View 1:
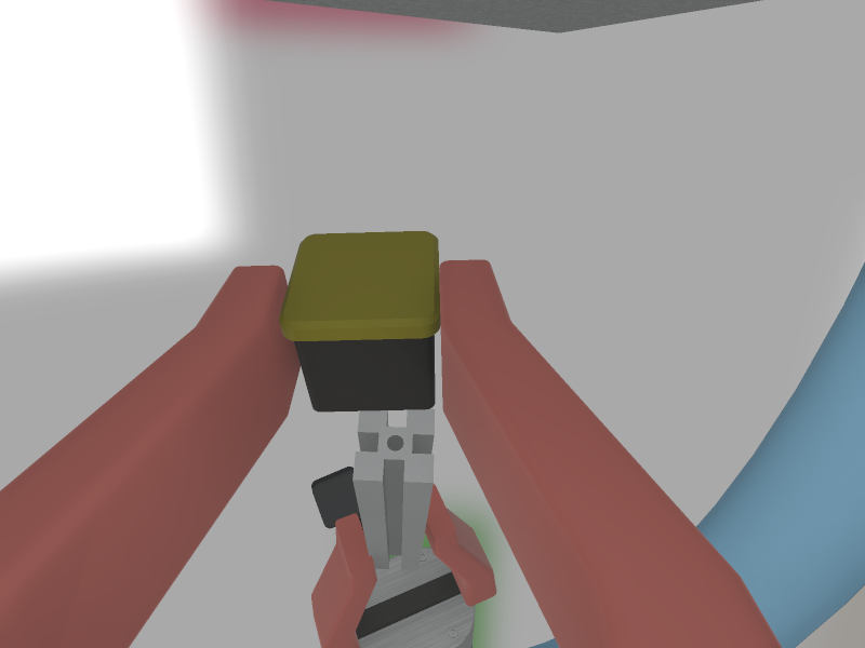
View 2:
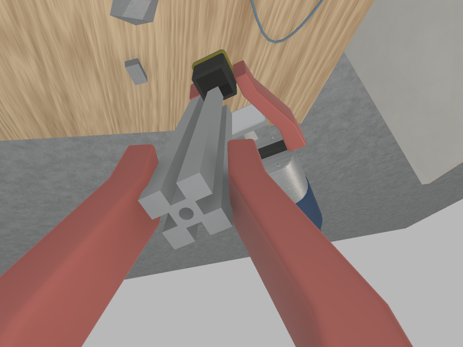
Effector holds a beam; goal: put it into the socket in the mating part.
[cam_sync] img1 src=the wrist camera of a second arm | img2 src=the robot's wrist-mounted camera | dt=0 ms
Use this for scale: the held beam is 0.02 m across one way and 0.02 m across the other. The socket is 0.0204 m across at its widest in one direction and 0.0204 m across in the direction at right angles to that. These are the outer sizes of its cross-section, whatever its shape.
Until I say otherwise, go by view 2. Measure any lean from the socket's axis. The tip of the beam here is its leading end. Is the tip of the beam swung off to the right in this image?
Yes.

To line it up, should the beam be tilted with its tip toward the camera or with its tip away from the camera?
Tilt it 14° with its tip toward the camera.

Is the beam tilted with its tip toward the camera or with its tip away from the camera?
It's tilted 14° with its tip away from the camera.

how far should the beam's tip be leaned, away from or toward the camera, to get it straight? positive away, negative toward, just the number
-14°

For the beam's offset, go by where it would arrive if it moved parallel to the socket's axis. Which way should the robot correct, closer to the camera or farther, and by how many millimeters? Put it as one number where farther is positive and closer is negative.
-0.8 mm

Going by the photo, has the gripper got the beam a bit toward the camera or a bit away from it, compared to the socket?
A bit away from the camera, 0.8 mm.

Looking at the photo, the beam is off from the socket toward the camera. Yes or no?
No

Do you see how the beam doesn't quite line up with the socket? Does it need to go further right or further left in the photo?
It needs to go further right.

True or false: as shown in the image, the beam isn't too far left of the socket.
False

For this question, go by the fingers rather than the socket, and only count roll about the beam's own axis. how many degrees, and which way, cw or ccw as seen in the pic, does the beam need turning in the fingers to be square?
23° cw
